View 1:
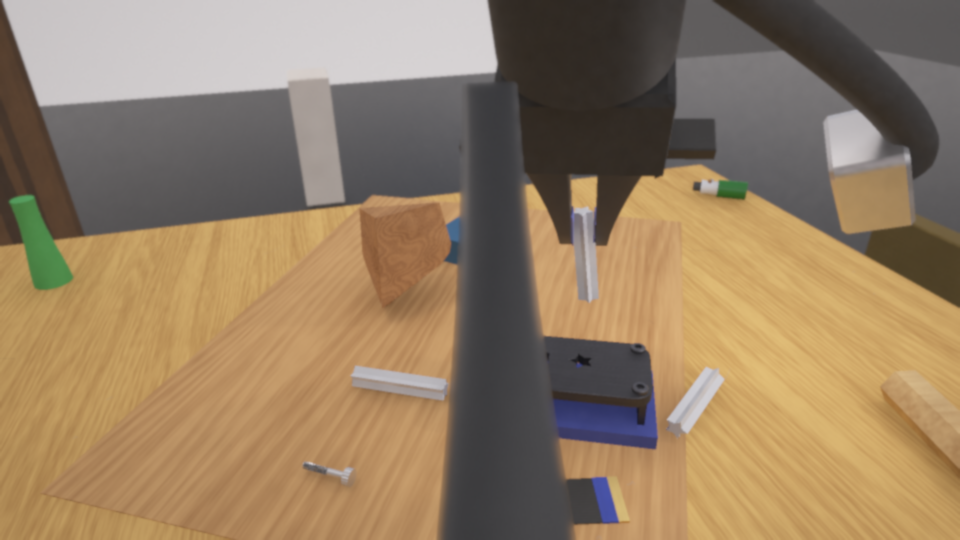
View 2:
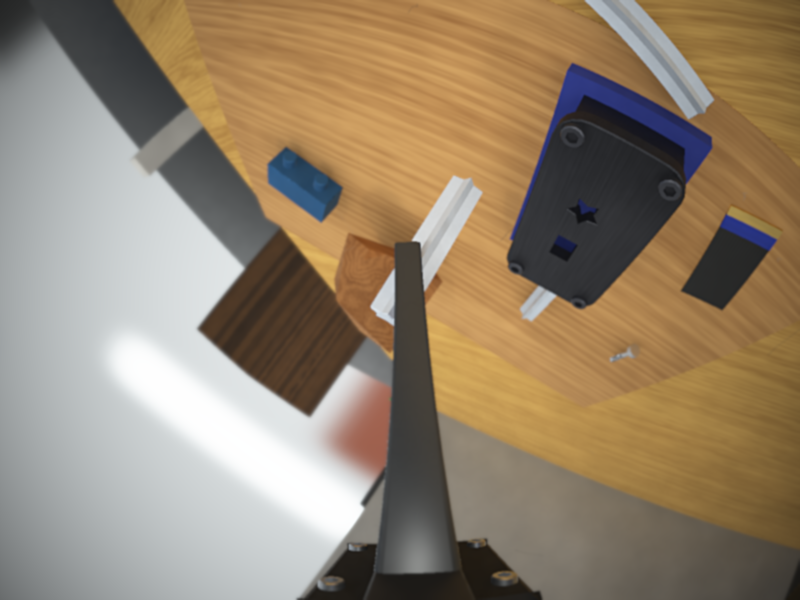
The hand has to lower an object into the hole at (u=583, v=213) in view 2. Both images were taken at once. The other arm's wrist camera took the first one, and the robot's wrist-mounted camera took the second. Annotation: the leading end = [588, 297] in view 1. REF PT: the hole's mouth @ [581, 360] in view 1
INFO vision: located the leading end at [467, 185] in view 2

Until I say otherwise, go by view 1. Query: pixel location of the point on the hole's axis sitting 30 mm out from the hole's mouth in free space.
[585, 303]
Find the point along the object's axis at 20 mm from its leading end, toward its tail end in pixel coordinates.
[585, 261]
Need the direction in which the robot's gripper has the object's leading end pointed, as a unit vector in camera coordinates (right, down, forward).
[0.14, 0.87, 0.48]
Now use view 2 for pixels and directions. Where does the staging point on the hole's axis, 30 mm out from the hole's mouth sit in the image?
[552, 287]
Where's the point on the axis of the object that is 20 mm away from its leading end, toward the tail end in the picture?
[435, 237]
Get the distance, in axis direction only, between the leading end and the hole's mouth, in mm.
12.4
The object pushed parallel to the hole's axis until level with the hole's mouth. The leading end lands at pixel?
[484, 162]
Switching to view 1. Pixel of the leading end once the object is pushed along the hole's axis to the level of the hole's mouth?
[586, 319]
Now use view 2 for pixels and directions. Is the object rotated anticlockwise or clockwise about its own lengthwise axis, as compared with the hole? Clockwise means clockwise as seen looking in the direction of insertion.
anticlockwise
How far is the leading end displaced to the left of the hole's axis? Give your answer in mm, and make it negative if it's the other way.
+34.6
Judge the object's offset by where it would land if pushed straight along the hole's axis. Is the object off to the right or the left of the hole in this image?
The left
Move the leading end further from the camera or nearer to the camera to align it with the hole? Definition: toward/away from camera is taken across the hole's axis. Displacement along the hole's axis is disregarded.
nearer
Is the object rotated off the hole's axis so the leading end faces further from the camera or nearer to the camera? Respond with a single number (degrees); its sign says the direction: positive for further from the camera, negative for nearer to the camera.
-7
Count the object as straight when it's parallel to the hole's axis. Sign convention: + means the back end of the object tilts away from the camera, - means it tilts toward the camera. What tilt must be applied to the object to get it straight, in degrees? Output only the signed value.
-7
